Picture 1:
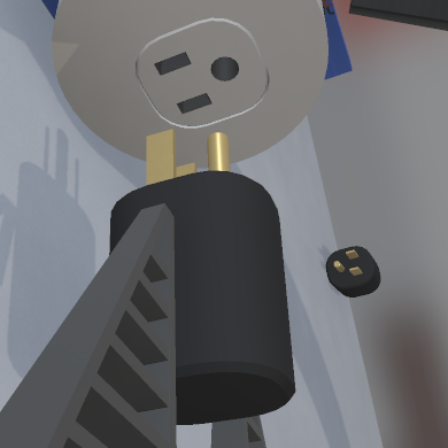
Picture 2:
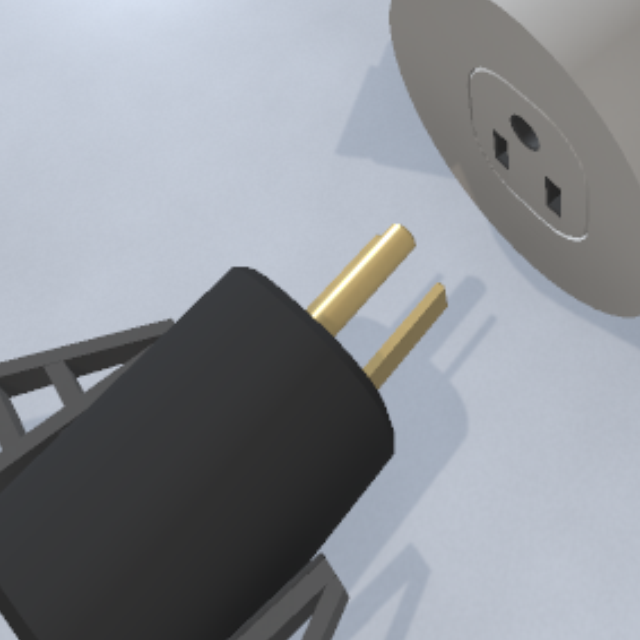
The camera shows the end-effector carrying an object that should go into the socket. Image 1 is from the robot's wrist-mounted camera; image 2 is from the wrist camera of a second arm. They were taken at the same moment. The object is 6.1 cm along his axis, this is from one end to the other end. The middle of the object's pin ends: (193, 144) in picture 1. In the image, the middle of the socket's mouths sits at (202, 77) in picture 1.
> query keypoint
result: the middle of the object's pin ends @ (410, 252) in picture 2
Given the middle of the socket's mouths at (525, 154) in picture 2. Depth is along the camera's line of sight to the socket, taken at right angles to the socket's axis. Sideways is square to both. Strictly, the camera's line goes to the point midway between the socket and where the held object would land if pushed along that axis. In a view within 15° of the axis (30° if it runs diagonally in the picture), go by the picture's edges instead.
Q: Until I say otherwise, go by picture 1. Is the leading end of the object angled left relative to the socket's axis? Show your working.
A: Leading end at (193, 144)
50 mm back along its center line: (199, 349)
If it were straight, that would be at (189, 328)
The difference has a component of 9.9 px right
At about 5.28 px/mm, that's 9.9 / 5.28 = 1.9 mm
Its tail end leans asin(1.9 / 50) = 2° that way, so its leading end points left
=> Yes

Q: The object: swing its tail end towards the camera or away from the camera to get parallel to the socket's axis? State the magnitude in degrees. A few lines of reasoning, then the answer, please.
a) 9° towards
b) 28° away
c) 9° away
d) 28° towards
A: Leading end at (193, 144)
50 mm back along its center line: (199, 349)
If it were straight, that would be at (189, 328)
The difference has a component of 23.1 px away from the camera
At about 2.85 px/mm, that's 23.1 / 2.85 = 8.1 mm
Its tail end leans asin(8.1 / 50) = 9° that way, so its leading end points towards the camera
=> a
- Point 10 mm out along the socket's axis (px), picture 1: (202, 103)
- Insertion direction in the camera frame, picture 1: [0.00, -0.82, 0.58]
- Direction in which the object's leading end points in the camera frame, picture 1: [-0.03, -0.90, 0.43]
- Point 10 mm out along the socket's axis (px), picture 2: (479, 191)
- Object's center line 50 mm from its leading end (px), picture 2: (133, 559)
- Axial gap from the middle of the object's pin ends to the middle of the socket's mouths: 23.8 mm
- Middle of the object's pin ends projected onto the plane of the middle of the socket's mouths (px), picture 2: (524, 160)
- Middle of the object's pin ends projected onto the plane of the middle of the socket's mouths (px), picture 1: (194, 78)
